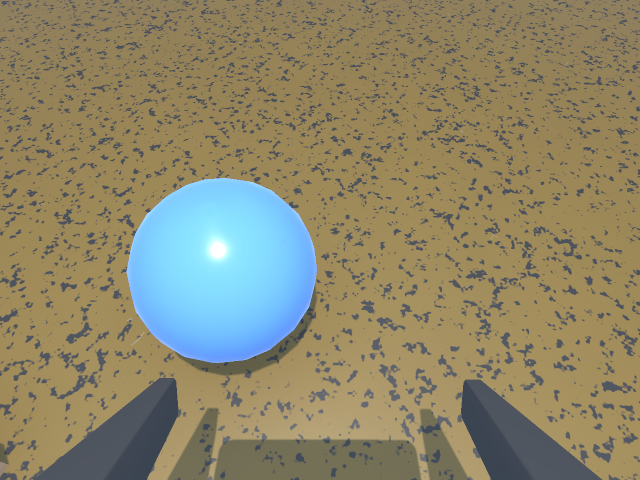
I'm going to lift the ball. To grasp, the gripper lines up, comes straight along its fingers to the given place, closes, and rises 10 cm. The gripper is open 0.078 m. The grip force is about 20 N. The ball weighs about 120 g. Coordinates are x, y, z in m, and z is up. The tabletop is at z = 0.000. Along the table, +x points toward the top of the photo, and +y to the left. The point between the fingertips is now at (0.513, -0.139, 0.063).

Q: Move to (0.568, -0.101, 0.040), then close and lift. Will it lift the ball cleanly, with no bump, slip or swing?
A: Yes
